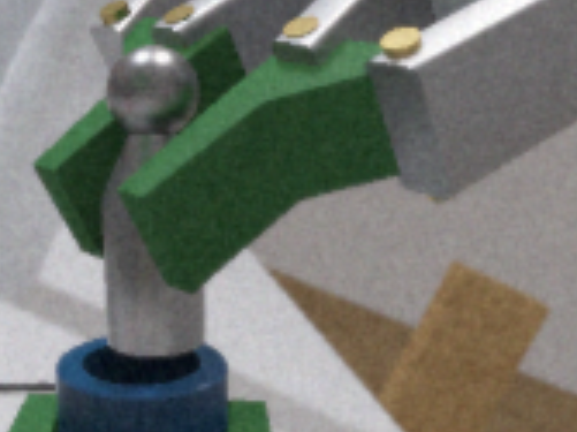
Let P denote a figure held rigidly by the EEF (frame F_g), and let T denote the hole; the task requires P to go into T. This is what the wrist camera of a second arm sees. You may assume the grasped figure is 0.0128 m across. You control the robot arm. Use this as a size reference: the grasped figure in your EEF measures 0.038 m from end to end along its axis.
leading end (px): [156, 342]
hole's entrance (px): [141, 361]
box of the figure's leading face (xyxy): [111, 328, 201, 358]
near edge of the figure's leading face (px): [157, 358]
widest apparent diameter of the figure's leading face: 90 px
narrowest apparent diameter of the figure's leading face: 29 px
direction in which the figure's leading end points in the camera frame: [-0.03, 0.95, 0.32]
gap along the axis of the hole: 2.5 mm
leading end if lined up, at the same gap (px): [141, 343]
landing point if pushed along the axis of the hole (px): [156, 361]
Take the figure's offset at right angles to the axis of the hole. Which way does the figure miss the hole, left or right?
right
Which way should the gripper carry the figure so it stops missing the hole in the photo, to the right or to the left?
It should carry it to the left.
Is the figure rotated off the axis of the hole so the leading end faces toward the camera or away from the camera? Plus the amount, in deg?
toward, 2°
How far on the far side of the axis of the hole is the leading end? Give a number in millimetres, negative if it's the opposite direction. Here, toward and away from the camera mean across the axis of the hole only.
0.2
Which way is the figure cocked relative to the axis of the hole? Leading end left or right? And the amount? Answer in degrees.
right, 1°
